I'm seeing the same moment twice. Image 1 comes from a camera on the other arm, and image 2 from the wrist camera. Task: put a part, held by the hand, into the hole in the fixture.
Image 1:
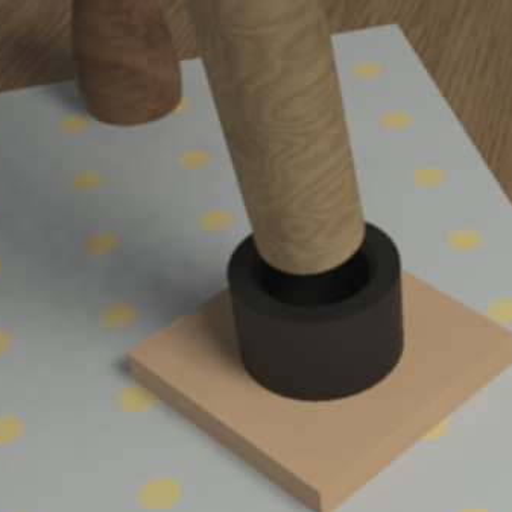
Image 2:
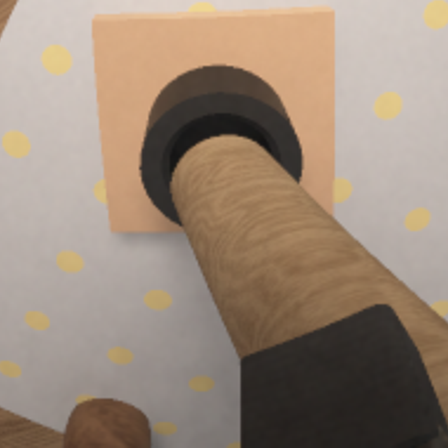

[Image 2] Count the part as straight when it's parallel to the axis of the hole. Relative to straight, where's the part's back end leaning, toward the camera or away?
It's leaning toward the camera.

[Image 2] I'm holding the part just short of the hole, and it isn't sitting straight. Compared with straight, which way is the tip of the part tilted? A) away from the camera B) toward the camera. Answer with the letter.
A

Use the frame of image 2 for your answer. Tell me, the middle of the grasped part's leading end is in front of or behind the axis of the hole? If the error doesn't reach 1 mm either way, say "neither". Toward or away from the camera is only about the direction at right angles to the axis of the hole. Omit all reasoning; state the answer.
neither

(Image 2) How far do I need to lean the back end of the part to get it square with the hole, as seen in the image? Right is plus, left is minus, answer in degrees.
-10.7°

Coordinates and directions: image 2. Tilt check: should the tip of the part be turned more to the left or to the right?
right
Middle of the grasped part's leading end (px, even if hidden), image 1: [311, 236]
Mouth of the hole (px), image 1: [314, 265]
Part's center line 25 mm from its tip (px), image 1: [294, 165]
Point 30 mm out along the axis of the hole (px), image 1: [303, 166]
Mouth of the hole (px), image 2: [221, 167]
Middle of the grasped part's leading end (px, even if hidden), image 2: [223, 182]
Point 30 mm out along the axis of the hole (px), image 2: [227, 223]
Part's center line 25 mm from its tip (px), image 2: [249, 222]
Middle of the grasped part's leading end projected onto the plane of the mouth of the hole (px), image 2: [221, 167]
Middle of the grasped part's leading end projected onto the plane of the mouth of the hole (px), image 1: [314, 265]
